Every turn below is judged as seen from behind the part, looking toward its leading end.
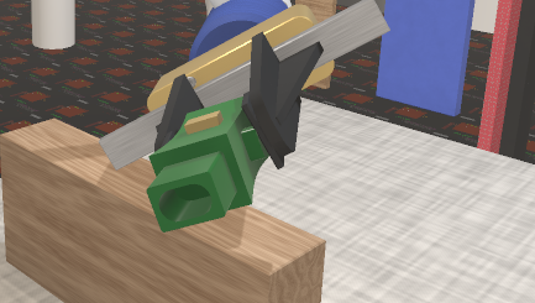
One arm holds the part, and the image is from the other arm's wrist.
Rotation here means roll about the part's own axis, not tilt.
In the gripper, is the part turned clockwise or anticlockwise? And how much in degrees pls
Anticlockwise, 9.4°
